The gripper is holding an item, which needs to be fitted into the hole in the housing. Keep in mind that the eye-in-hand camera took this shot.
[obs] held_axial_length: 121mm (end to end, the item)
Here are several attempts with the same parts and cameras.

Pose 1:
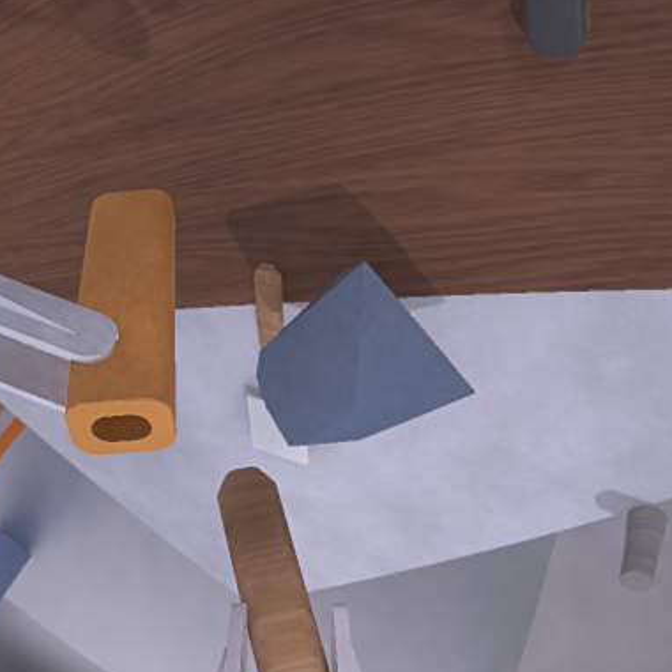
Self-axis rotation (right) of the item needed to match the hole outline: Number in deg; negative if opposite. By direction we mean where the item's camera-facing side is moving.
0
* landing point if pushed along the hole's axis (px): (237, 419)

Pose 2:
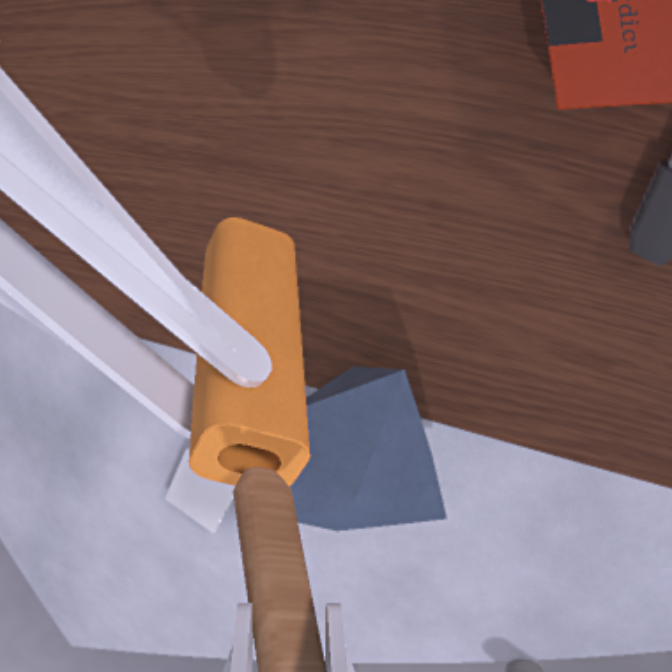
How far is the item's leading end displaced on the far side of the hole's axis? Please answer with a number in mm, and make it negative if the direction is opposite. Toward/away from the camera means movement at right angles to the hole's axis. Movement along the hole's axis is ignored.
0.4
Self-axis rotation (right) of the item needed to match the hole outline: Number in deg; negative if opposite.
-1
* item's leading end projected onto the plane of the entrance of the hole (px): (259, 462)

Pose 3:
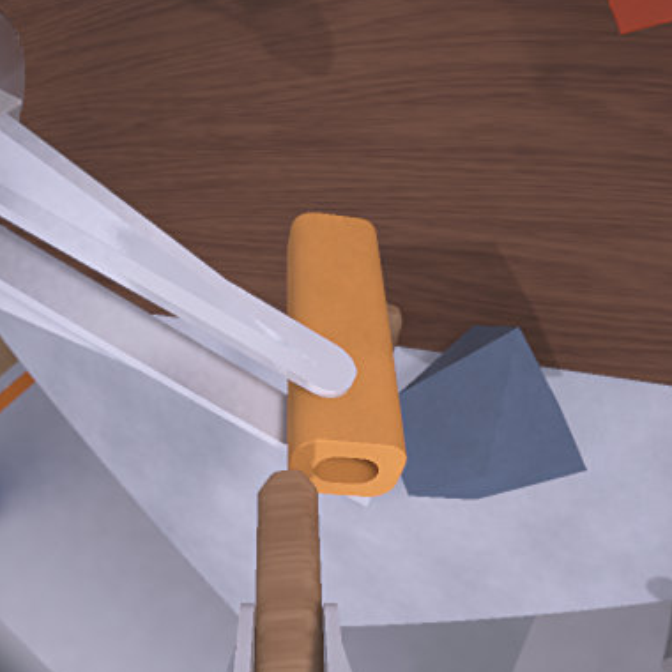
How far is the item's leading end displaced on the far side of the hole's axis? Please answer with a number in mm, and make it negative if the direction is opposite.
1.1
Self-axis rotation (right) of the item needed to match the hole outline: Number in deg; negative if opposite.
19
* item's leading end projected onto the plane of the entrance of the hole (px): (287, 476)

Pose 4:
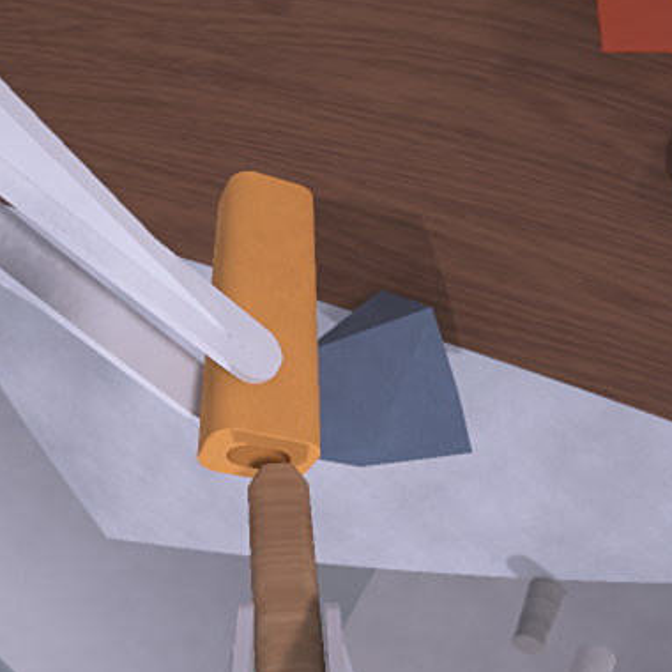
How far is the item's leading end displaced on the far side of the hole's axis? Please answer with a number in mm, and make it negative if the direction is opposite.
1.1
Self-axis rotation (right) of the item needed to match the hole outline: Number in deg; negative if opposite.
21
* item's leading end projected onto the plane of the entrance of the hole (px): (277, 461)

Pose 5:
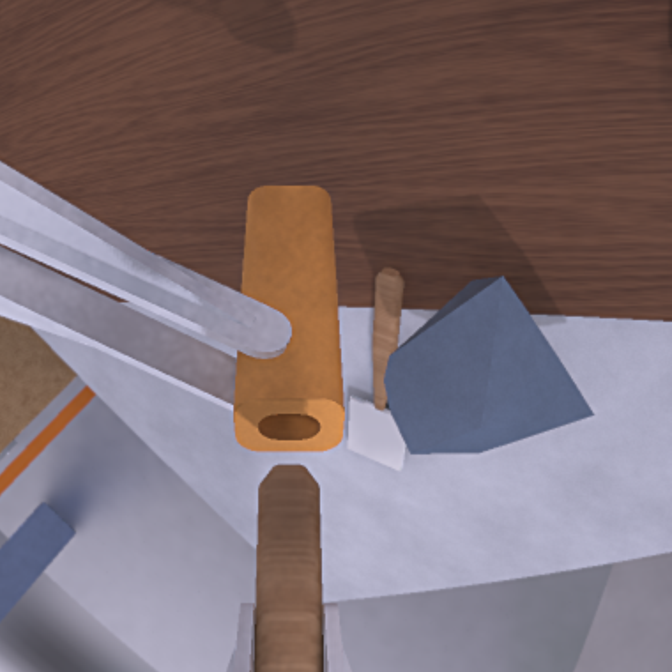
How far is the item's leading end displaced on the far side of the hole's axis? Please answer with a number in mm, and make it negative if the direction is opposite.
0.0
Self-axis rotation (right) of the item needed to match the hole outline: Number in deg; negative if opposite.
0
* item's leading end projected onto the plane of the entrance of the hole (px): (289, 427)

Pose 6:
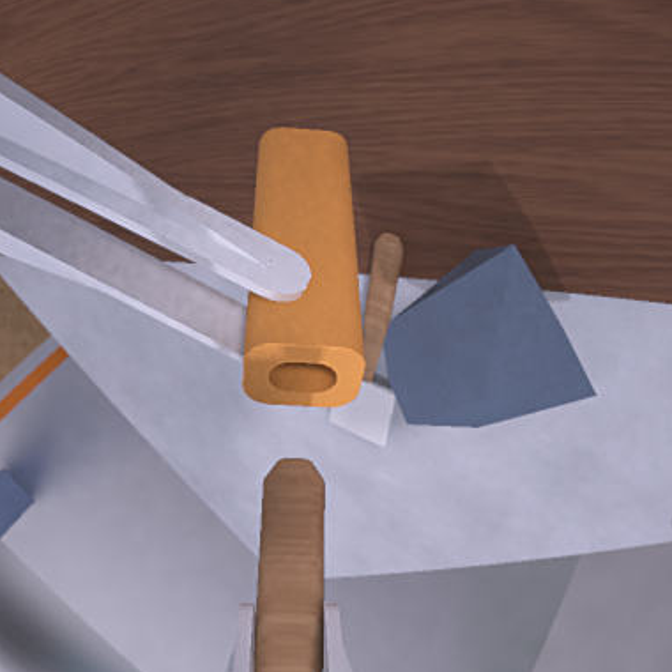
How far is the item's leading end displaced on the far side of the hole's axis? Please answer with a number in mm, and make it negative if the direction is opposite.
12.9
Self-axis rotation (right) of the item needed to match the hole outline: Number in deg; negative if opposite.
4
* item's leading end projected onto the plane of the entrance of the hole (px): (295, 420)

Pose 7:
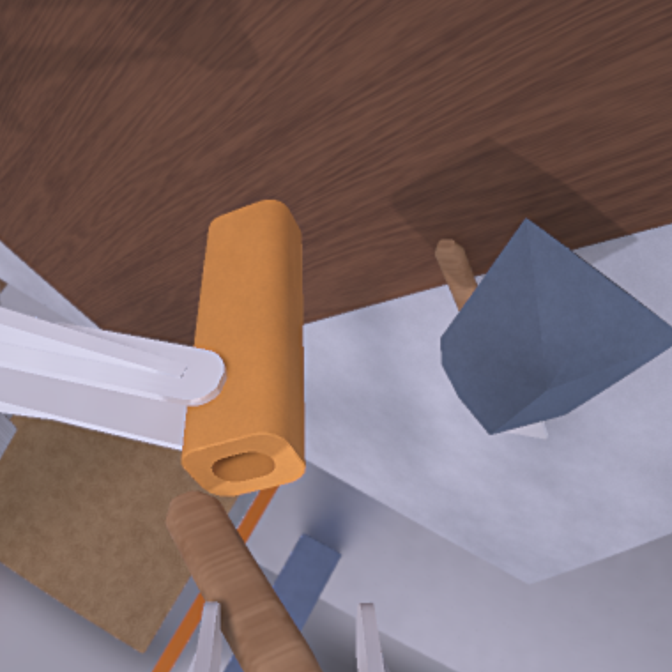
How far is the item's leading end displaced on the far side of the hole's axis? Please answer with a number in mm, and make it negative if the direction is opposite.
7.4
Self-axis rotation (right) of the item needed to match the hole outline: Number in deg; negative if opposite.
-24
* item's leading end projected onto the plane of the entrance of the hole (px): (187, 484)

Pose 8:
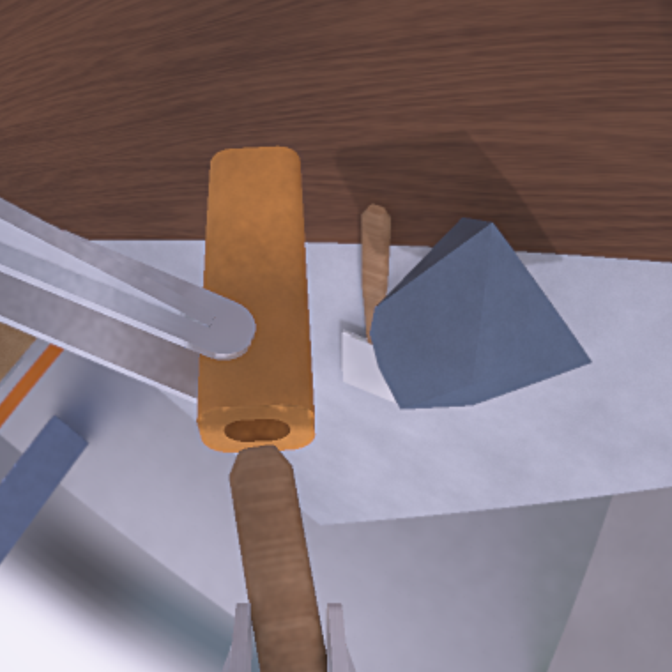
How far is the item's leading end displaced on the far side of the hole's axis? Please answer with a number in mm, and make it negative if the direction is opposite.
-4.1
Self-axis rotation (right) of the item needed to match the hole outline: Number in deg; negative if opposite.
-2
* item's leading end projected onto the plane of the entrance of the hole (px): (256, 419)
